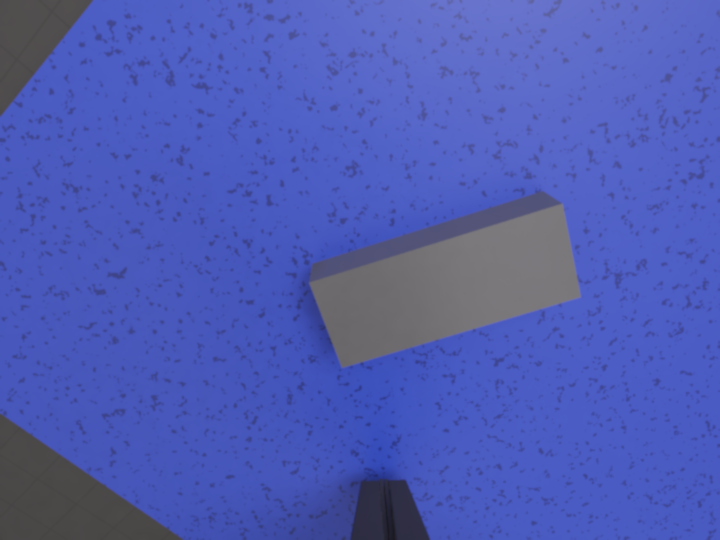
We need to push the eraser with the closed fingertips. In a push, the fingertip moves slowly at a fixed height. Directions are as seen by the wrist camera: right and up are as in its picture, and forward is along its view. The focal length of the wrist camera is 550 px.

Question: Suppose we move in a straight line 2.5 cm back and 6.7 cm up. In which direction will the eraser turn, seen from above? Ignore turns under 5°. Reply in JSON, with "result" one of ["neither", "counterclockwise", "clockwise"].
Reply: {"result": "clockwise"}

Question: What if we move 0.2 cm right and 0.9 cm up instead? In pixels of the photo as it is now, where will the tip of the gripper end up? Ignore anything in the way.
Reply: [392, 468]

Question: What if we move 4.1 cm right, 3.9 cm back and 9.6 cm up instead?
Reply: [587, 116]

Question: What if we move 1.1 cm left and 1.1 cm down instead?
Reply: [345, 539]
